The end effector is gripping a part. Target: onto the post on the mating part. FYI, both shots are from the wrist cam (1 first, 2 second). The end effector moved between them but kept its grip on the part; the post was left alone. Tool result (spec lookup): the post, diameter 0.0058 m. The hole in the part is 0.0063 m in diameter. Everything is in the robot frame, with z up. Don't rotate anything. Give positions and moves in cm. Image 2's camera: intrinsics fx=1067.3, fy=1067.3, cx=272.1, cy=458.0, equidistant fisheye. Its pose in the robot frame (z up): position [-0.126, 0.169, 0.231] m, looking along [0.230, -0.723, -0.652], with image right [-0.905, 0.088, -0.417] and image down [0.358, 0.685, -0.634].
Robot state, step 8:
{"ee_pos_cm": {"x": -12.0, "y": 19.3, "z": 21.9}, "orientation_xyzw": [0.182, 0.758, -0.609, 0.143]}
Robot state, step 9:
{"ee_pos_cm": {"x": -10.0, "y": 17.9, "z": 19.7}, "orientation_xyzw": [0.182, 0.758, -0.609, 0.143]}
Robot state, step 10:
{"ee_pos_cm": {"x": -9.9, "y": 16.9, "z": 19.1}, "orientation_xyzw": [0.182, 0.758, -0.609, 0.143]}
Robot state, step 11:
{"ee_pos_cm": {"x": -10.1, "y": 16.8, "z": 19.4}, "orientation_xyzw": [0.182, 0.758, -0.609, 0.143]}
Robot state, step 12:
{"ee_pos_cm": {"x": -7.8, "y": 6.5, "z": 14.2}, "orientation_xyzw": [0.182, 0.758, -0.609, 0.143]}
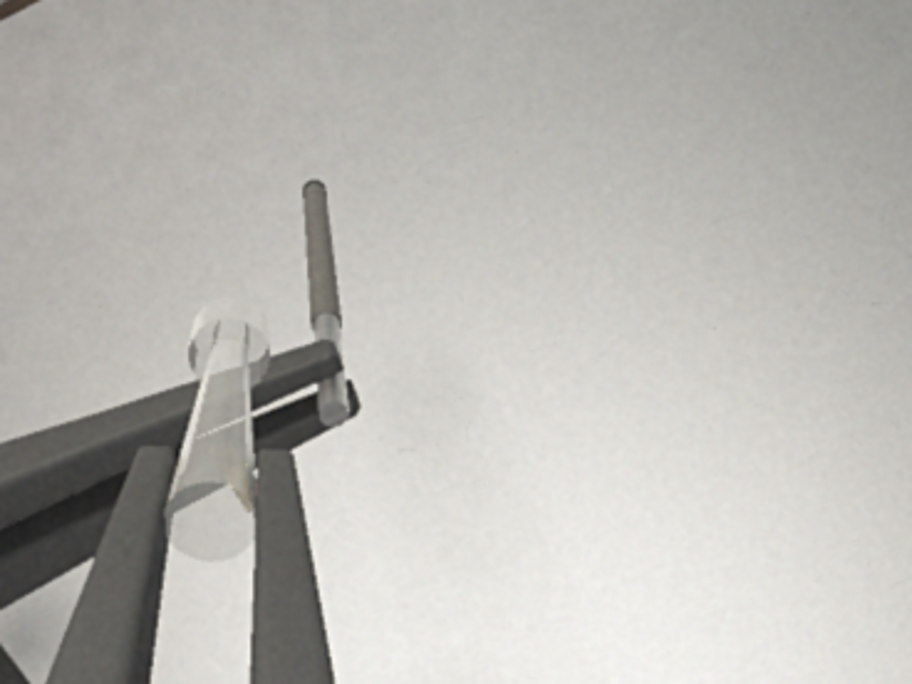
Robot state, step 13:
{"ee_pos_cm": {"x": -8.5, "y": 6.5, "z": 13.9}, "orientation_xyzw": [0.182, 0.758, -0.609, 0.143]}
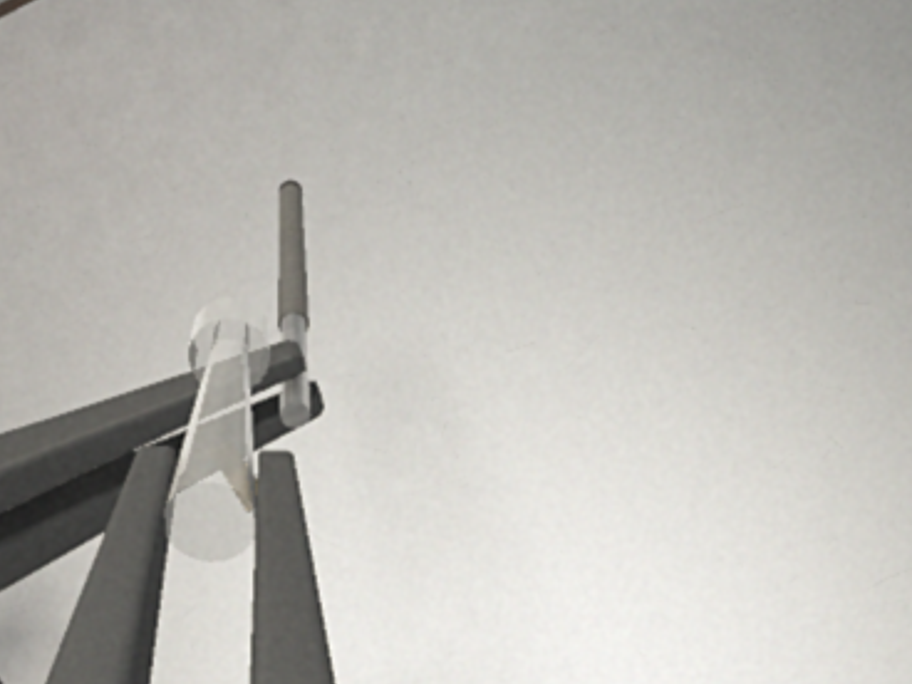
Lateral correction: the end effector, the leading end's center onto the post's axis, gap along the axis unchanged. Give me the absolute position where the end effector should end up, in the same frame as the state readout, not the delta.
{"x": -8.6, "y": 7.1, "z": 11.4}
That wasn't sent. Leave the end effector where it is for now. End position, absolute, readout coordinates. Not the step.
{"x": -8.5, "y": 6.5, "z": 13.9}
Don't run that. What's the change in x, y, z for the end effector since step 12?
{"x": -0.7, "y": 0.0, "z": -0.3}
